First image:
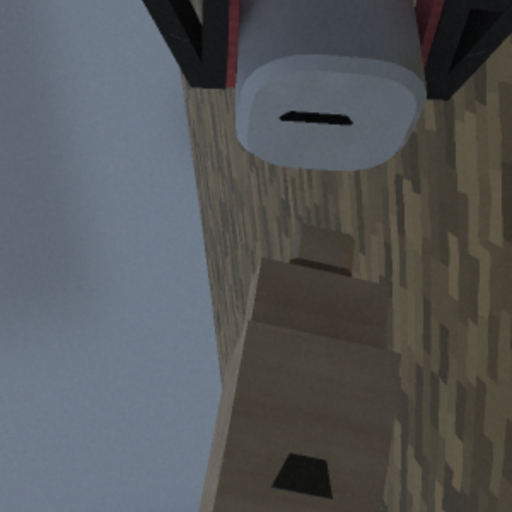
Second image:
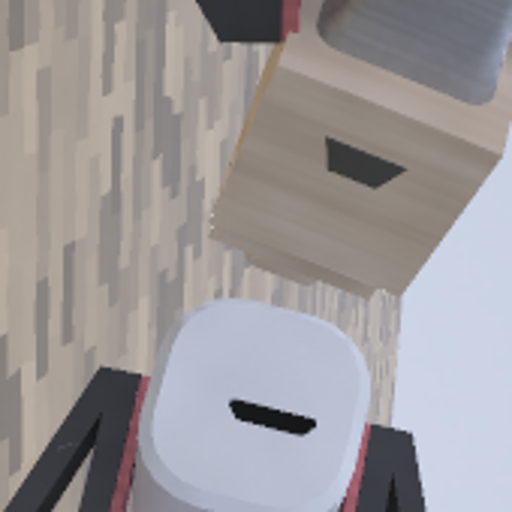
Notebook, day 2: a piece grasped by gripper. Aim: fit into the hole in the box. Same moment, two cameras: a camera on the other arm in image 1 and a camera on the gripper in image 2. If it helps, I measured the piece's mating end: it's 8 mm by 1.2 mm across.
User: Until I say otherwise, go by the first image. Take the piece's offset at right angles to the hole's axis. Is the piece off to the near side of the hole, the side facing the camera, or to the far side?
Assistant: far
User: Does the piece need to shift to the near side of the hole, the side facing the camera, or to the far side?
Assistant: near
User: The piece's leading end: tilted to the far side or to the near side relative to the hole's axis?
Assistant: Far side
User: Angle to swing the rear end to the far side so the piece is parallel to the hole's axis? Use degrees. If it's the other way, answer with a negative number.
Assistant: 2
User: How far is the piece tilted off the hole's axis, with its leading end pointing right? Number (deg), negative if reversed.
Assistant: 8
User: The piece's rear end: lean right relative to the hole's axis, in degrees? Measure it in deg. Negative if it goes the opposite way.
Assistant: -8
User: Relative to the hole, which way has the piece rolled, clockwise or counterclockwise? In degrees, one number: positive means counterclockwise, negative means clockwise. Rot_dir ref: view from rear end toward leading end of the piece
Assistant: -3
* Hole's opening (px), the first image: (316, 118)
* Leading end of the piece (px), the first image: (326, 230)
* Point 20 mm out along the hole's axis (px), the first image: (322, 271)
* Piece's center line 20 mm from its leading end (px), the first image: (305, 380)
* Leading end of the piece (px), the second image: (279, 271)
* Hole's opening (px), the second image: (271, 418)
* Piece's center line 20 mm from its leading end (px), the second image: (338, 165)
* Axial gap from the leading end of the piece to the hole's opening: 0.95 cm
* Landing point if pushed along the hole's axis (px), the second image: (269, 317)
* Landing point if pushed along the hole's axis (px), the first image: (323, 166)
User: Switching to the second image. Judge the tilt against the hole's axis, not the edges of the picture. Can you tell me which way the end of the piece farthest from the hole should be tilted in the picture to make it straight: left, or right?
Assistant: Left
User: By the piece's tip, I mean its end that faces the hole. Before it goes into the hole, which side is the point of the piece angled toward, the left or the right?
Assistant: It's angled toward the left.
